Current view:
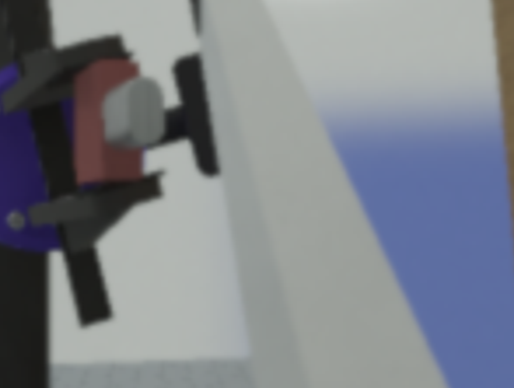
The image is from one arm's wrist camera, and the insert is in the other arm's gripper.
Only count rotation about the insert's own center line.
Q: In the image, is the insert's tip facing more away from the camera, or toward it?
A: toward

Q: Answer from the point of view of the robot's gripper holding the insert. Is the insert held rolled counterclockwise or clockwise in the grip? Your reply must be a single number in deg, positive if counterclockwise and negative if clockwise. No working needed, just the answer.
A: 13
